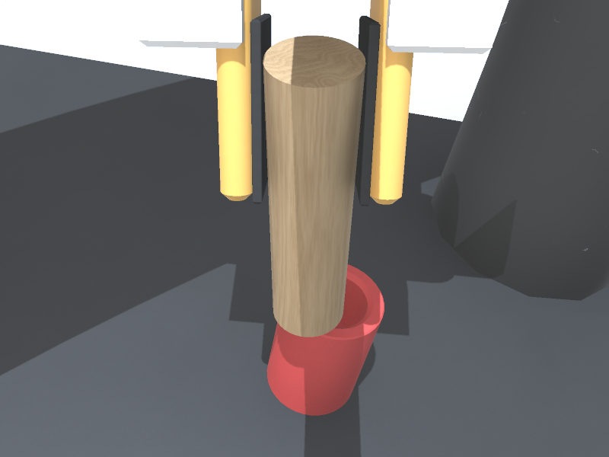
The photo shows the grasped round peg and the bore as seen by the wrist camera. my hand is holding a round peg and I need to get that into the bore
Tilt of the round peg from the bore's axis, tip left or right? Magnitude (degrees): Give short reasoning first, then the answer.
Tip at (308, 307)
50 mm back along its center line: (312, 138)
If it were straight, that would be at (354, 138)
The difference has a component of 39.5 px left
At about 5.43 px/mm, that's 39.5 / 5.43 = 7.3 mm
Its upper end leans asin(7.3 / 50) = 8° that way, so its tip points right
Answer: Right, 8°
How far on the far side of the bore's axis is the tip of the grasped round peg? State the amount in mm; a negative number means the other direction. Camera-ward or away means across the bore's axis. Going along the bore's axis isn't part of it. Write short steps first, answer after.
Tip at (308, 307), bore at (335, 296)
Gap along the axis ≈ 6.5 mm
Pushed straight in, it lands at (303, 324)
Its miss has a component of 35.2 px to the near side
Scale that way ≈ 3.03 px/mm
Offset = 35.2 / 3.03 = 11.6 mm
Answer: -11.6
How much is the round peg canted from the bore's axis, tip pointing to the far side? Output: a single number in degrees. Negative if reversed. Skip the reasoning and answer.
3
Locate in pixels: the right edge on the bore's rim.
(368, 306)
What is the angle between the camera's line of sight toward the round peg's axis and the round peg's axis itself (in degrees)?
38°
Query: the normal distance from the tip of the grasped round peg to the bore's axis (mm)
12.9 mm
